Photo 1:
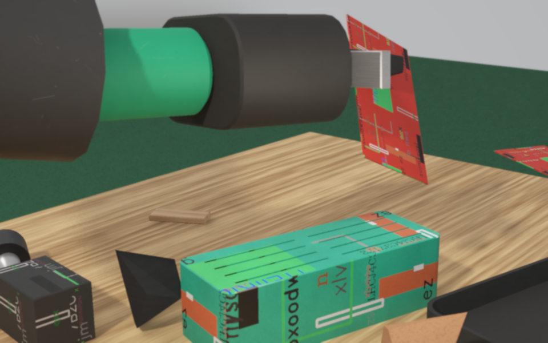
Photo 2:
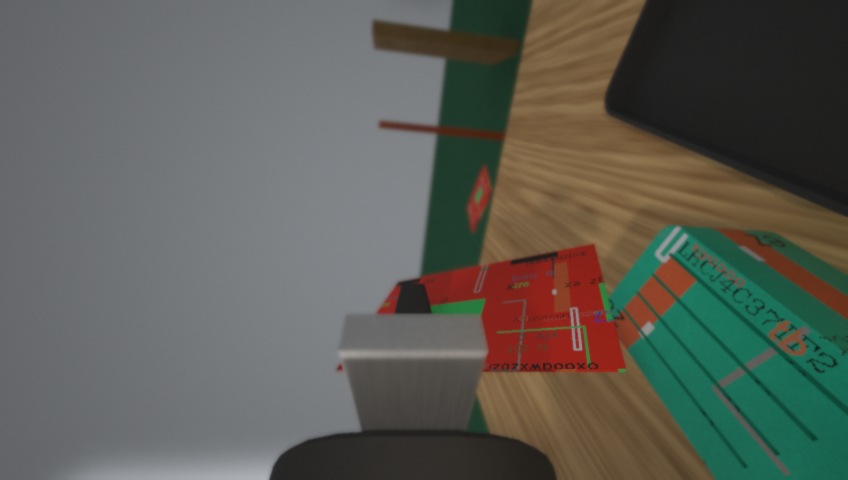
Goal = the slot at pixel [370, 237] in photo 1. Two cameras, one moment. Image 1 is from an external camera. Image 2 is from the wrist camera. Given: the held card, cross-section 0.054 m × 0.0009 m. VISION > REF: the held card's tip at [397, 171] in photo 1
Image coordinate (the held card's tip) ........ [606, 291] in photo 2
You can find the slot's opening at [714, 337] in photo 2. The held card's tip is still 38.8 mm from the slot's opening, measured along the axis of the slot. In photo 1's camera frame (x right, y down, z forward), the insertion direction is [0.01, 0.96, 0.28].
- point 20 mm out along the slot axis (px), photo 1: [371, 202]
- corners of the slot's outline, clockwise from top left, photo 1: [330, 247], [406, 227], [408, 228], [332, 248]
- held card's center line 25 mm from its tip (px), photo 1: [391, 128]
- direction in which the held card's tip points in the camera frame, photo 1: [0.06, 0.90, -0.42]
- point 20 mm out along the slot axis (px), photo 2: [655, 336]
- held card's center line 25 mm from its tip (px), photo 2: [516, 301]
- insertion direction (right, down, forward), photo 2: [0.99, 0.05, 0.12]
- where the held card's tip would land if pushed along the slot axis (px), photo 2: [726, 295]
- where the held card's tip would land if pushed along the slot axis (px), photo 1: [394, 241]
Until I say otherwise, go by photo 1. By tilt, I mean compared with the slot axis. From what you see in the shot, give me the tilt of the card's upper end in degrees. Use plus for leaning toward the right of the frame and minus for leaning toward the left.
-9°
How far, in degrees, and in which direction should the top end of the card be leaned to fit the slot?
9° to the right
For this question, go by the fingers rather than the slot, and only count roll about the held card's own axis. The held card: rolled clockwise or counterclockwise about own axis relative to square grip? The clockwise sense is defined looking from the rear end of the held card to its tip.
counterclockwise
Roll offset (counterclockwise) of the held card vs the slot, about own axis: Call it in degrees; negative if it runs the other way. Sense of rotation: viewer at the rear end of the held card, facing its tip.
13
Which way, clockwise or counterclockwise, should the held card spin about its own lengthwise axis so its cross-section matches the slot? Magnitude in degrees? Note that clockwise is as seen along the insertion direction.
13° clockwise
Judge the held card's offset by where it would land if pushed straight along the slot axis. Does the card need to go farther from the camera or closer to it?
Farther from the camera, by 5.0 mm.
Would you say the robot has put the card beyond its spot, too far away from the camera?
No
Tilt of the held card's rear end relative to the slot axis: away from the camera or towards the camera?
away
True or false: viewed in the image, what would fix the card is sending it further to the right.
False
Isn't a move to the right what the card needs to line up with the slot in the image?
No
